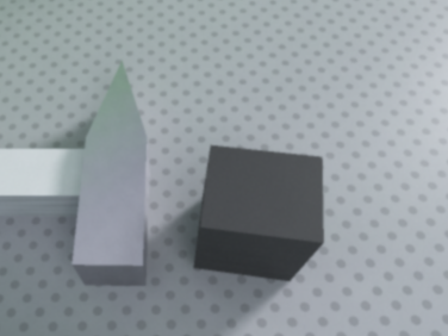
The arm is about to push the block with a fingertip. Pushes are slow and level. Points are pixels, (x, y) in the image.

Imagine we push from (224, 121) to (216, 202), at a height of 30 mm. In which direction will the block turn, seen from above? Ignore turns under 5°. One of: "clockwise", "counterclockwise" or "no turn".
counterclockwise
